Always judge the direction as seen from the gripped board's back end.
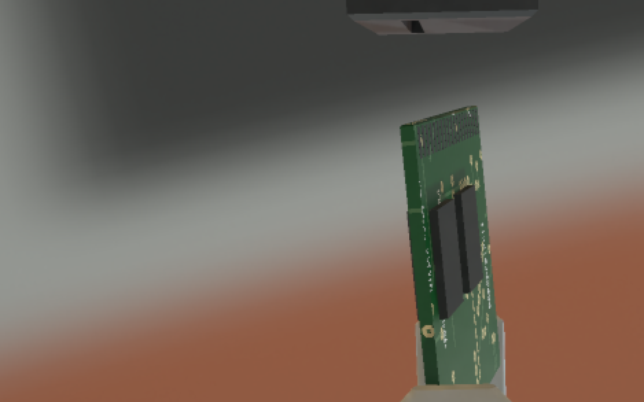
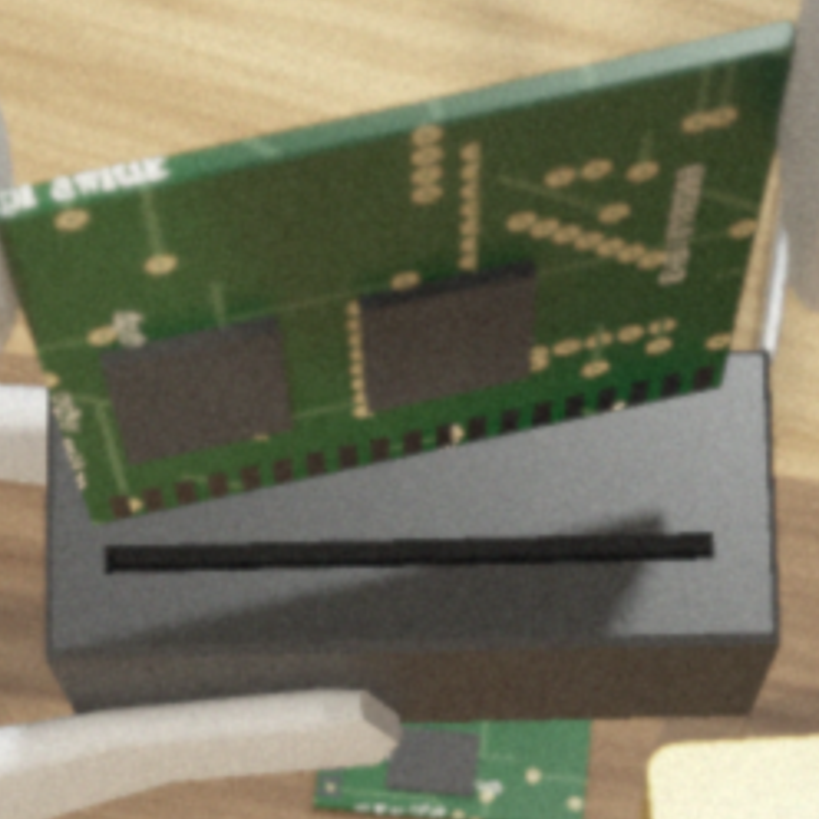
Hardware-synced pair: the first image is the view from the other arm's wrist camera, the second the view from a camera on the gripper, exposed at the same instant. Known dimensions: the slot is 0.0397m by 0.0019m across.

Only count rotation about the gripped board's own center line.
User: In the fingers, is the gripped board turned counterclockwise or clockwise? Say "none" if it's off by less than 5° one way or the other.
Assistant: Counterclockwise
